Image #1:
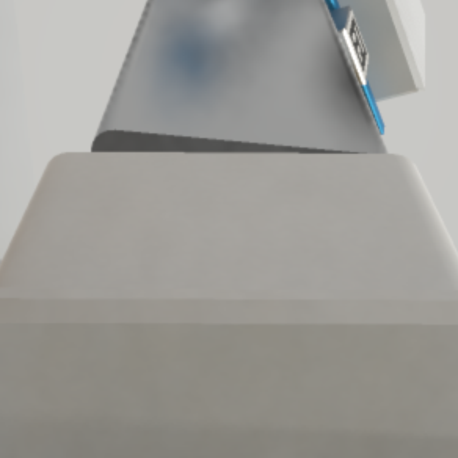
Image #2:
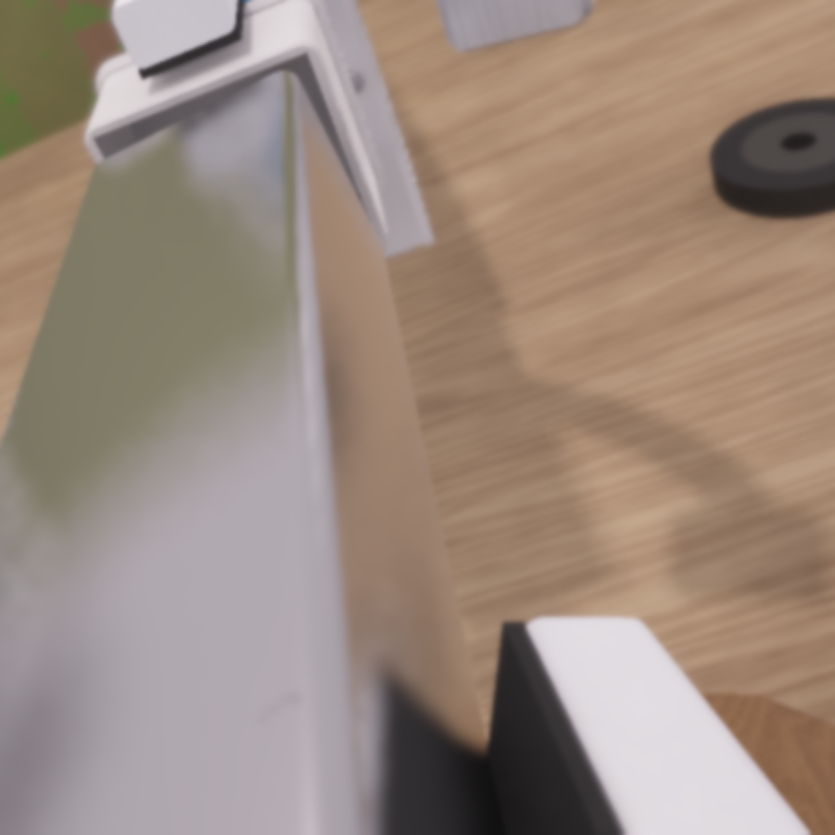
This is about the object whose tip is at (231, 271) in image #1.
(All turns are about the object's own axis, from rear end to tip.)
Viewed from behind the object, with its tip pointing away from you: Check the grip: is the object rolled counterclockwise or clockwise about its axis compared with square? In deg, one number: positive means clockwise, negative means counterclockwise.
-28.6
